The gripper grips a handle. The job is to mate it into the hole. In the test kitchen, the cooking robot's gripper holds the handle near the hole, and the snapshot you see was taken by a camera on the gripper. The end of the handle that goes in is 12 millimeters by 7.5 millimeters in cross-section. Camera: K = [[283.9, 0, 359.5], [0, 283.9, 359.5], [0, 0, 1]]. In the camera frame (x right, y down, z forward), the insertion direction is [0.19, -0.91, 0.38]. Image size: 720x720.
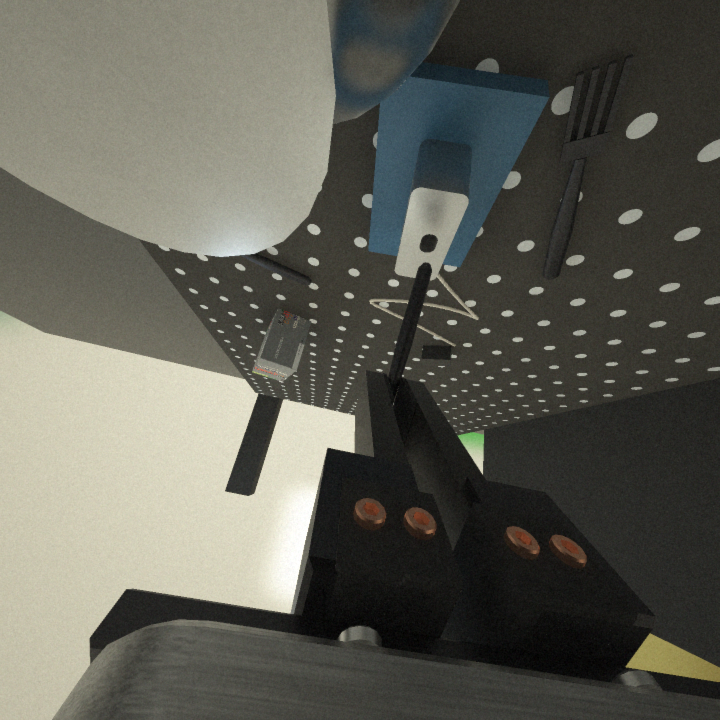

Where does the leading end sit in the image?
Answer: [426, 266]
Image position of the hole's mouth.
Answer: [428, 243]
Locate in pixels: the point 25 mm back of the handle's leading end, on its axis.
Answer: [414, 306]
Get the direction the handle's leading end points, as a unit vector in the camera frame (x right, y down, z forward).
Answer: [0.30, -0.91, 0.30]
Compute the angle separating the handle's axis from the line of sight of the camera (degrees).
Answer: 52
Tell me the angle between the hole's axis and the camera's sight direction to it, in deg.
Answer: 44
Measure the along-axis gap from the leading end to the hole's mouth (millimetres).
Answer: 18.4
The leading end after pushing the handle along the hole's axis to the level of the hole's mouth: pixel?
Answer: [429, 241]
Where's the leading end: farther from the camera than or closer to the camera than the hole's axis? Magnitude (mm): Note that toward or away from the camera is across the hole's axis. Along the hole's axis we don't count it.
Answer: 2.1 mm closer
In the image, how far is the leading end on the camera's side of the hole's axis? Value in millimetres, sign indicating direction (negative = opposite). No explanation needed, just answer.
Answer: +2.1
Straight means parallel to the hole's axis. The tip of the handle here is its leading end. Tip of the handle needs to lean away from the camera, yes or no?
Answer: Yes
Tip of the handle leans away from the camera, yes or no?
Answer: No
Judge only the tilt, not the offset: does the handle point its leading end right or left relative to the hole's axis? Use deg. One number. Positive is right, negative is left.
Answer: +7
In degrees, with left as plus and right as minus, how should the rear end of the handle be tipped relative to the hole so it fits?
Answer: -7°
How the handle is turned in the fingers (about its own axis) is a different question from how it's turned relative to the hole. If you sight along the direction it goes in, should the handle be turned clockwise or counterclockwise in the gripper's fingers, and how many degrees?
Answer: Clockwise, 12 degrees
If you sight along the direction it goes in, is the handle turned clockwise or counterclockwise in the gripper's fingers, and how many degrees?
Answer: Counterclockwise, 12 degrees
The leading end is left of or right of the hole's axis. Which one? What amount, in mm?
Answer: 0.4 mm right
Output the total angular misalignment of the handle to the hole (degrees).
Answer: 7
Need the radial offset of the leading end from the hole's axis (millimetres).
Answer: 2.1
